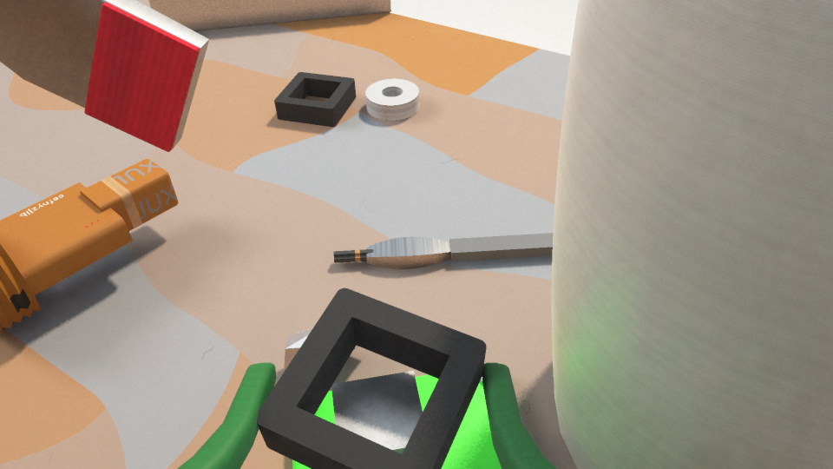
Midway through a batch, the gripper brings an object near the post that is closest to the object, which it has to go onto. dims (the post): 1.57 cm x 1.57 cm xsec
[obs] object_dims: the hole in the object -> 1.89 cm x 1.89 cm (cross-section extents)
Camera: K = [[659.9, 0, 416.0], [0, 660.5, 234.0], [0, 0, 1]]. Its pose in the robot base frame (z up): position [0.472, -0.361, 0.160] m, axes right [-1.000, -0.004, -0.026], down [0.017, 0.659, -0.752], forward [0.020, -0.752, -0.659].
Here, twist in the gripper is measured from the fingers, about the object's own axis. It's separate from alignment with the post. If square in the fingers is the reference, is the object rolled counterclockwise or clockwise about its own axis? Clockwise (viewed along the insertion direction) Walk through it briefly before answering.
Across its lower end, its midline runs from [307, 375] to [454, 439]
Square in the fingers, that would run from [295, 407] to [460, 406]
So it's rolled about 25° clockwise
Final answer: clockwise

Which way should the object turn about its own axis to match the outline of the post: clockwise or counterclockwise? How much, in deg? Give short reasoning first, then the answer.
Across its lower end, its midline runs from [307, 375] to [454, 439]
Matched to the post, that would run from [295, 421] to [458, 393]
So it's rolled about 35° clockwise
Final answer: counterclockwise, 35°

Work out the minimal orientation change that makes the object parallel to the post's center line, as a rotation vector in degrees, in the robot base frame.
[8, 1, 0]

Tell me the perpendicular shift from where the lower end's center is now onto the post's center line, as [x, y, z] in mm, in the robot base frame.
[0.2, -0.7, 0.0]

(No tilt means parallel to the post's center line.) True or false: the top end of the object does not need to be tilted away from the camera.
False

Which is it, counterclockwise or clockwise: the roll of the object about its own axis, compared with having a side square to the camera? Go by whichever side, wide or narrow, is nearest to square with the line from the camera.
clockwise

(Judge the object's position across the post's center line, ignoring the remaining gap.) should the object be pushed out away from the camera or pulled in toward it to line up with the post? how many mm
pushed out away from the camera, 0.8 mm

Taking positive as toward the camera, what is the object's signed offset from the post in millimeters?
+0.8 mm

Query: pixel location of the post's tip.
[378, 412]

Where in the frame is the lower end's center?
[378, 406]

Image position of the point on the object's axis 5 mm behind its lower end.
[376, 393]

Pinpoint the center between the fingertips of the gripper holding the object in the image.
[379, 372]

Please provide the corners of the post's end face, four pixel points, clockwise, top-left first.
[331, 384], [413, 370], [429, 443], [338, 459]

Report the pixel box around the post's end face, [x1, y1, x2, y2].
[331, 370, 429, 459]

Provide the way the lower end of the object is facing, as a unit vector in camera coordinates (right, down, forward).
[0.01, 0.65, 0.76]

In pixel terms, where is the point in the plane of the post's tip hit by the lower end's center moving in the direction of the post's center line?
[379, 416]

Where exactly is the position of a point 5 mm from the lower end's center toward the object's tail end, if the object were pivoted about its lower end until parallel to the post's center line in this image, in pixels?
[376, 389]
